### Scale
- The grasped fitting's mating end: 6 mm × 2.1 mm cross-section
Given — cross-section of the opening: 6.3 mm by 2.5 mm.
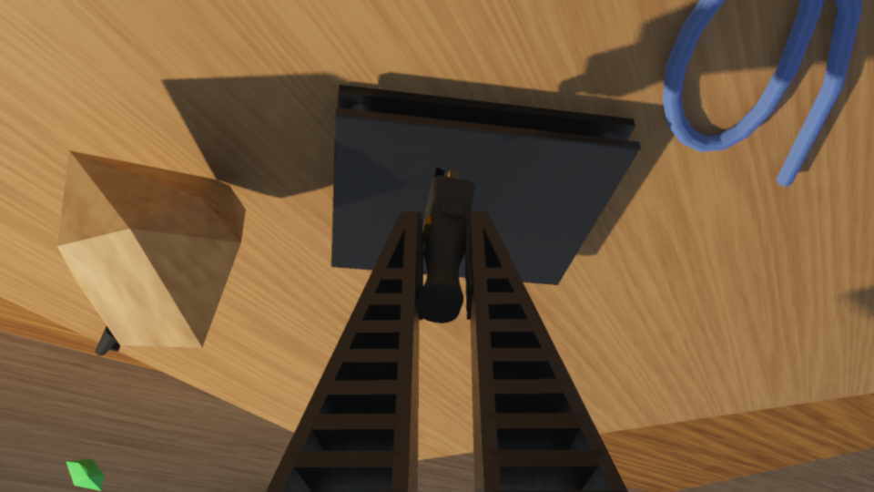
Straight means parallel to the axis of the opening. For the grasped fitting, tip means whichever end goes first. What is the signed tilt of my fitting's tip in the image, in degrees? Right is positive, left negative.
4°
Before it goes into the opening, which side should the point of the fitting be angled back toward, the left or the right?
It should be angled back toward the left.
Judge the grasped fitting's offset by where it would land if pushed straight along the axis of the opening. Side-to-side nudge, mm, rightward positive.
-3.0 mm
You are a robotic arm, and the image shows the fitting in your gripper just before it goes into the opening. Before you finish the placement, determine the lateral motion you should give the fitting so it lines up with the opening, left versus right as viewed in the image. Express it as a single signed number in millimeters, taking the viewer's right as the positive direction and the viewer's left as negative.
-3.0 mm
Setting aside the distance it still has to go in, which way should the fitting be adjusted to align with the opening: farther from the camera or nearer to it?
Farther
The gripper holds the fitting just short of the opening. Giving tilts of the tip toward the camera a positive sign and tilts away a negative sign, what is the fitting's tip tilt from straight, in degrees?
-11°
